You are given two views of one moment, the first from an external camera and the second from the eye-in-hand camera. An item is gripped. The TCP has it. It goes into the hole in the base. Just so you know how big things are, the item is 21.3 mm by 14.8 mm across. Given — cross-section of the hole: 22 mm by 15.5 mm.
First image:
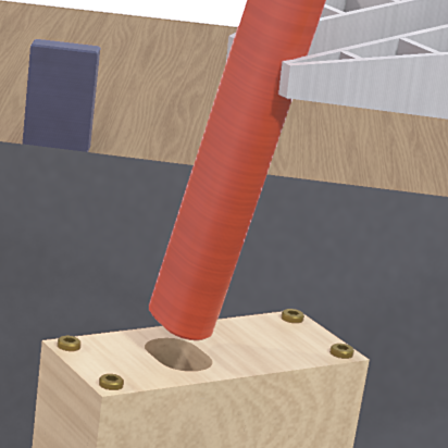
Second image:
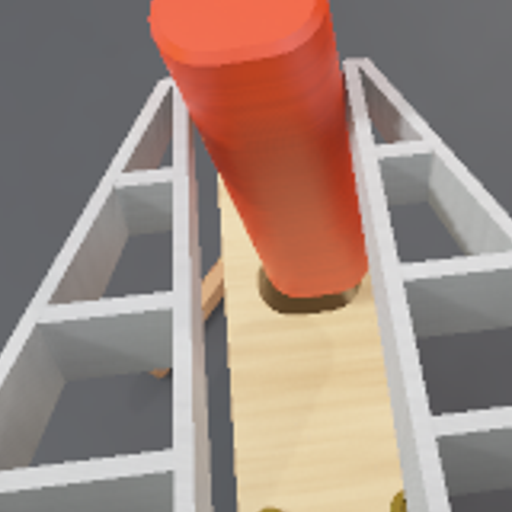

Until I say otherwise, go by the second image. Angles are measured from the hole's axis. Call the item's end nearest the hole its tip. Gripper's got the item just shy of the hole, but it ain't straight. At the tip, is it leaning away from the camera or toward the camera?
Away

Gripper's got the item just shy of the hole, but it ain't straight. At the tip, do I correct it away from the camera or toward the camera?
Toward

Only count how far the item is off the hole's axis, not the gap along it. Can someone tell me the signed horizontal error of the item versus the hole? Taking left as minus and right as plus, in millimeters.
+2.0 mm

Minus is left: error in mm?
2.0 mm

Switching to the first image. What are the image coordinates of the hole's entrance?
(178, 354)

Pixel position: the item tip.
(179, 323)

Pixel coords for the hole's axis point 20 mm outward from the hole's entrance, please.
(187, 287)

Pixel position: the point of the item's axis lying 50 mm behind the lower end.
(234, 155)

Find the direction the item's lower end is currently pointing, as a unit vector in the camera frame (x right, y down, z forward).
[-0.24, 0.86, 0.45]

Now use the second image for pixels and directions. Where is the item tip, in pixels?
(318, 259)

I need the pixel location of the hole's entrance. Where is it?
(309, 277)

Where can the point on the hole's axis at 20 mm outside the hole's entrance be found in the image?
(307, 232)

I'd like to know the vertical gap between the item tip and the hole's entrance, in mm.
8.3 mm

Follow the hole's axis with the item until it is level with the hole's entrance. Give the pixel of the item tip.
(319, 277)

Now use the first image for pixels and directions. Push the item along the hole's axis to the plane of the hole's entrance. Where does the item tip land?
(175, 351)
